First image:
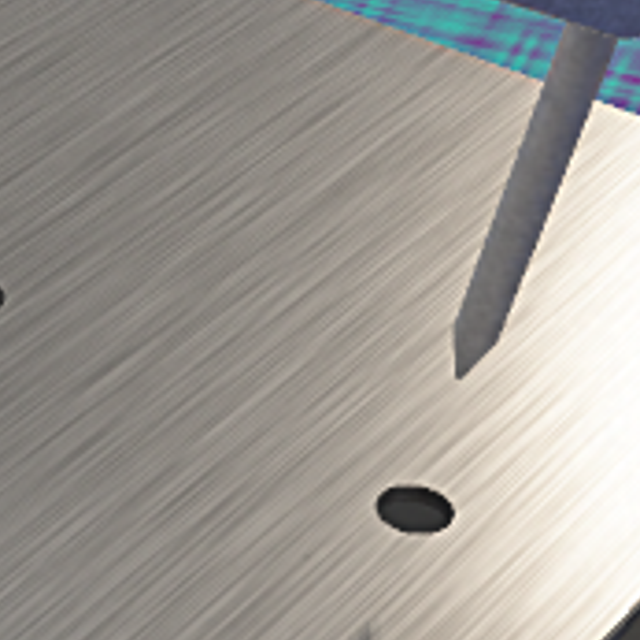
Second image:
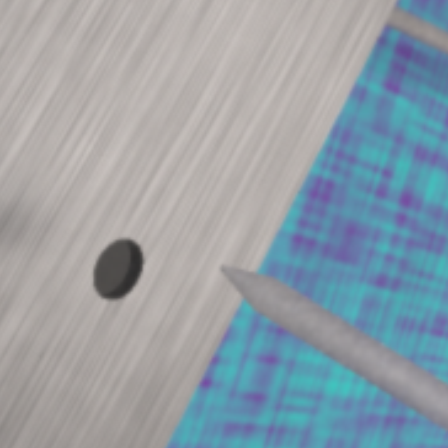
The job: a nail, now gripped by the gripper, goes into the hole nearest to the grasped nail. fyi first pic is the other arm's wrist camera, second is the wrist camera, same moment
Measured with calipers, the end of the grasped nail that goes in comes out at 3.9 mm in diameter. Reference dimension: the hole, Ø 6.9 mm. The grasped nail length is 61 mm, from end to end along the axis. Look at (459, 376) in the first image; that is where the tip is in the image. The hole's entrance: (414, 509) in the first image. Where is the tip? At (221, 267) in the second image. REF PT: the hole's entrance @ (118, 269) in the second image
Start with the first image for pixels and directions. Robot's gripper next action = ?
Tilt the nail's rear end 7° left and 14° to the far side, pivoting on its tip. Move the nail 2 mm left and 3 mm to the near side. Then slide it straight in.
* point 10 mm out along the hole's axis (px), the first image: (431, 419)
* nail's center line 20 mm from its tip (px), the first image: (520, 217)
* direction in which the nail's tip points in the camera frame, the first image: [-0.01, 0.54, 0.84]
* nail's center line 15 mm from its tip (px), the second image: (334, 337)
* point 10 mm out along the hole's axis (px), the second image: (187, 294)
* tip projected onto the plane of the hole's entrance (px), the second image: (136, 237)
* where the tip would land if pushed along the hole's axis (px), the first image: (437, 488)
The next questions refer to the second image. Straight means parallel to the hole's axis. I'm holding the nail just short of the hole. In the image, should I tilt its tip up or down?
Down
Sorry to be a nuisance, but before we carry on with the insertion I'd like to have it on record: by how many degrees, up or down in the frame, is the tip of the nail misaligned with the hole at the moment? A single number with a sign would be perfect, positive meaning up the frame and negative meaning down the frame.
+11°
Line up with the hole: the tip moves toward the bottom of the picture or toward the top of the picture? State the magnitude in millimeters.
4 mm down
